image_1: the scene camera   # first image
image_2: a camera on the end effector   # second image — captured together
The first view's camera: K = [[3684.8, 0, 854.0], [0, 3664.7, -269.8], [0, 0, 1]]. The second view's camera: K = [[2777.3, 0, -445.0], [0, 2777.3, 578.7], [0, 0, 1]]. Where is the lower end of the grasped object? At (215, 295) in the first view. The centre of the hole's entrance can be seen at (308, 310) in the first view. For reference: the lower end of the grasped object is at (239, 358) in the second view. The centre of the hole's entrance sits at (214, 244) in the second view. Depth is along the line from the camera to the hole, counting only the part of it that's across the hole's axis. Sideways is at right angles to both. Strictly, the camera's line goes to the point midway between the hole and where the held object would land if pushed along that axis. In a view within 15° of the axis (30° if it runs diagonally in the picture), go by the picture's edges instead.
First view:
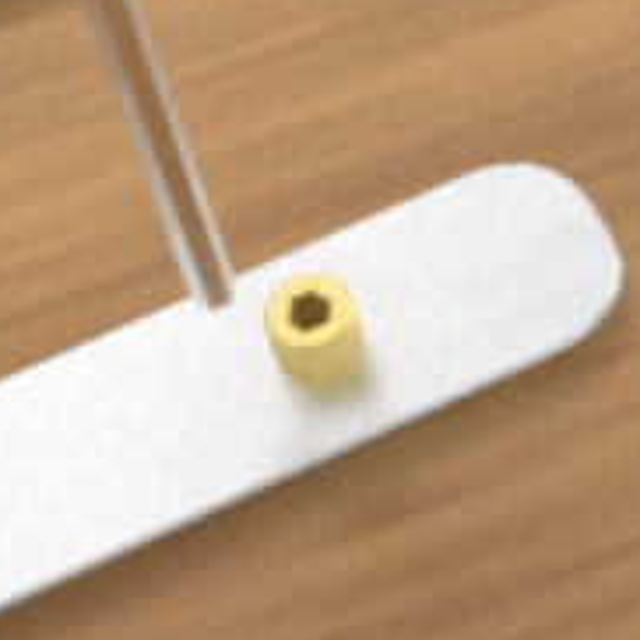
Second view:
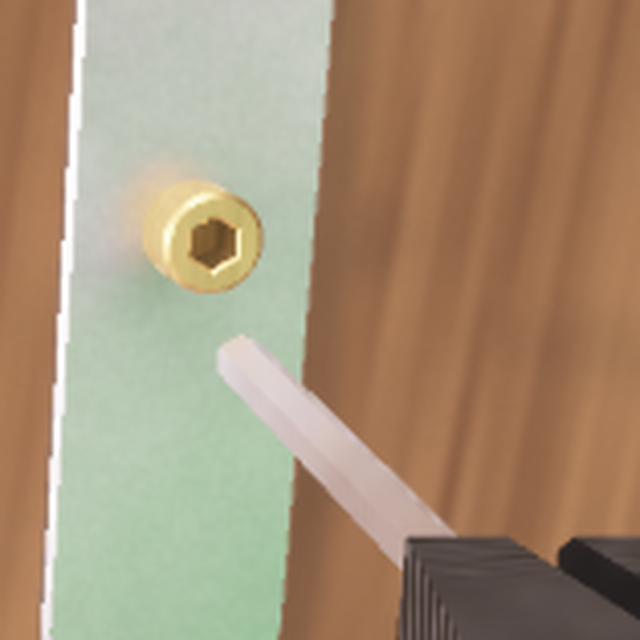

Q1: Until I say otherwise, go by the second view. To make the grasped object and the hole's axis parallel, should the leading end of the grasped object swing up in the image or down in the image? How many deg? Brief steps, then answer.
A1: Leading end at (239, 358)
30 mm back along its center line: (365, 487)
If it were straight, that would be at (416, 482)
The difference has a component of 4.6 px down in the image
At about 17.38 px/mm, that's 4.6 / 17.38 = 0.3 mm
Its tail end leans asin(0.3 / 30) = 1° that way, so its leading end points up in the image
Answer: down, 1°
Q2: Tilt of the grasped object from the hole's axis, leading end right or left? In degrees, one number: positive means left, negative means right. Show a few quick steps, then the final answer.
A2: Leading end at (239, 358)
30 mm back along its center line: (365, 487)
If it were straight, that would be at (416, 482)
The difference has a component of 49.1 px left
At about 17.42 px/mm, that's 49.1 / 17.42 = 2.8 mm
Its tail end leans asin(2.8 / 30) = 5° that way, so its leading end points right
Answer: -5
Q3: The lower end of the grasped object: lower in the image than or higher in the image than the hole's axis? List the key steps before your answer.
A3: Leading end at (239, 358), hole at (214, 244)
Gap along the axis ≈ 7.1 mm
Pushed straight in, it lands at (205, 334)
Its miss has a component of 90.3 px down in the image
Scale that way ≈ 14.52 px/mm
Offset = 90.3 / 14.52 = 6.2 mm
Answer: lower
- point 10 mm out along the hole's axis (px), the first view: (289, 241)
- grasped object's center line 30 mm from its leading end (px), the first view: (124, 40)
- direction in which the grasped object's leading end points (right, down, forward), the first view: [0.08, 0.69, 0.72]
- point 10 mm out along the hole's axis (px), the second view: (264, 274)
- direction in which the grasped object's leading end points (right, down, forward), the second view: [0.00, -0.31, 0.95]
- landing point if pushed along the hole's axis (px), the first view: (231, 343)
